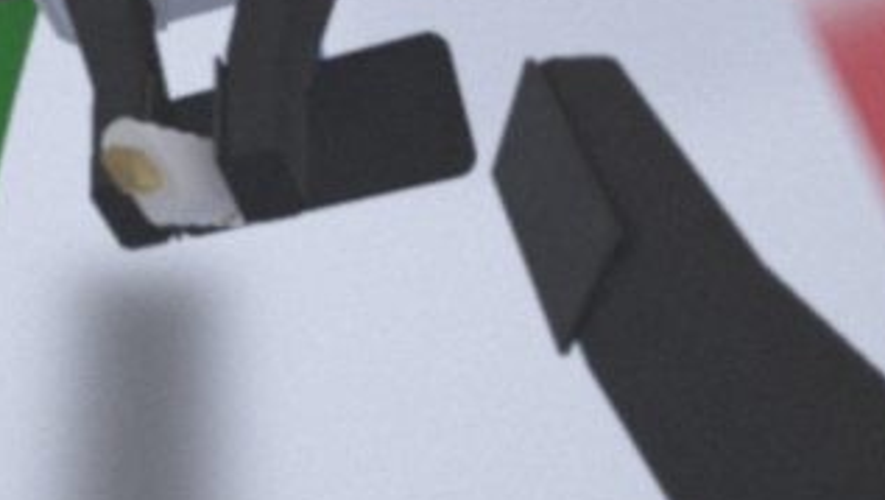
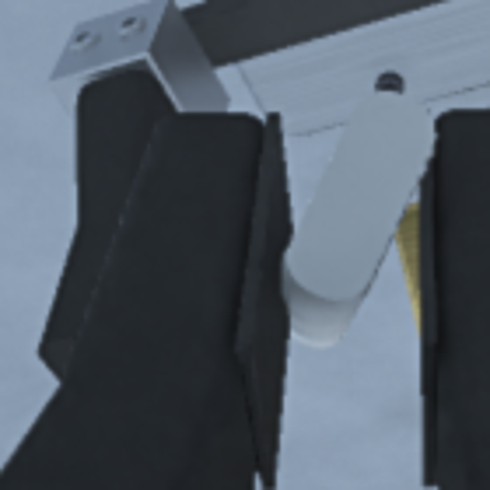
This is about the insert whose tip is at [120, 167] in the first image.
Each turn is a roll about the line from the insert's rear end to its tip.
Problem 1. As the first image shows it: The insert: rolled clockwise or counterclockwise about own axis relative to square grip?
counterclockwise
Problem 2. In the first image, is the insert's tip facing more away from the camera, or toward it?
toward
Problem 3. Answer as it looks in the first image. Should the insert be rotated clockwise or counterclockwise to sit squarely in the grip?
clockwise
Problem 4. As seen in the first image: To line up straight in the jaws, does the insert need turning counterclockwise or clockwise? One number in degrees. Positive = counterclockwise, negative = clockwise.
-24.9
